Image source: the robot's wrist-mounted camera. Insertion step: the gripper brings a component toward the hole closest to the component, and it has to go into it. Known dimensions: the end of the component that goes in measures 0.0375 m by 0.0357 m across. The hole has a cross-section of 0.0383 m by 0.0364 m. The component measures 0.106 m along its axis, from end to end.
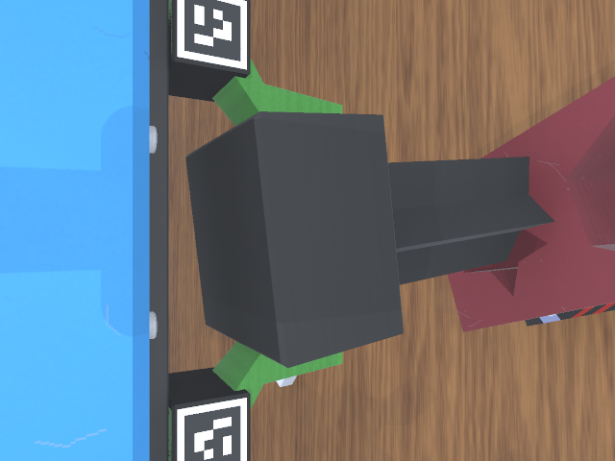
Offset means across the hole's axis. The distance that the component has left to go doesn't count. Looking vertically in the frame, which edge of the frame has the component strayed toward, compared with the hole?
The top edge
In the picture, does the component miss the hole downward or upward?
It misses upward in the picture.
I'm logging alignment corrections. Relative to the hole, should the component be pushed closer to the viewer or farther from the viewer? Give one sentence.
It should be pushed farther from the viewer.
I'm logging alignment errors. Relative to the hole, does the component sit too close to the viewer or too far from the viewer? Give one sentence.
It sits too close to the viewer.
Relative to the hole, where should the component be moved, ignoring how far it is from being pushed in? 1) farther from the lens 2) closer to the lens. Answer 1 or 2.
1
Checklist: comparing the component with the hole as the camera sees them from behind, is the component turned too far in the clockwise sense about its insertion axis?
Yes
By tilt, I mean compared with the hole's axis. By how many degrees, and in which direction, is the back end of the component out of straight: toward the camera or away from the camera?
2°, toward the camera
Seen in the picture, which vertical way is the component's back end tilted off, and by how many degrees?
Down, 5°
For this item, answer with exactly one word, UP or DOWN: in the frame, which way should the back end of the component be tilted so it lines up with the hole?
UP
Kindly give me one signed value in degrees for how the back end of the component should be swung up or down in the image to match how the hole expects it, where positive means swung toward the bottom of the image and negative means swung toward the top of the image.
-5°
